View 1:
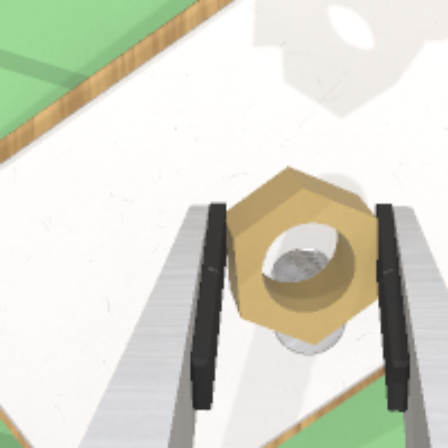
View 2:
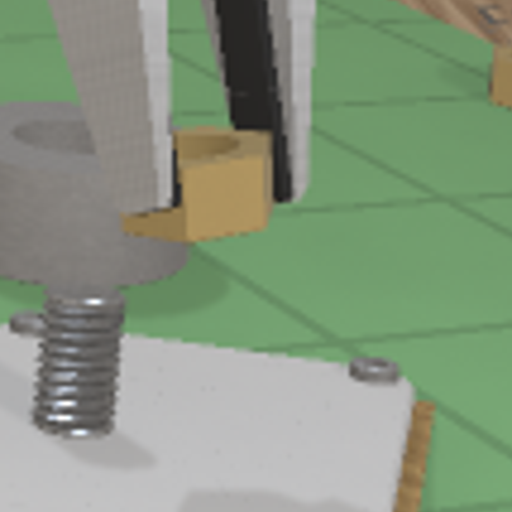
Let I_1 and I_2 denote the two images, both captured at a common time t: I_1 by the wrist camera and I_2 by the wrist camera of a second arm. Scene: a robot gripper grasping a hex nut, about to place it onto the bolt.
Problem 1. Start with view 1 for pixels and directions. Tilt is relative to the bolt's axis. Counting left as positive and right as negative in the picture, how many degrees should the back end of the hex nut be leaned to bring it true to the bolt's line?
9°

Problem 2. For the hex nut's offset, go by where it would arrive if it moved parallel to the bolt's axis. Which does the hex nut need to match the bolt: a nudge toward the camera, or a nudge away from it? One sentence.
It needs a nudge away from the camera.

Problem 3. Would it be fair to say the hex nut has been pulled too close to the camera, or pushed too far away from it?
pulled

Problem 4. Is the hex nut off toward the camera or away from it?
toward

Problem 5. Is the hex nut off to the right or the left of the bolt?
It's off to the left.

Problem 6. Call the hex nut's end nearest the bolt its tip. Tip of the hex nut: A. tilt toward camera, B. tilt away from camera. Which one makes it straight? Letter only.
B
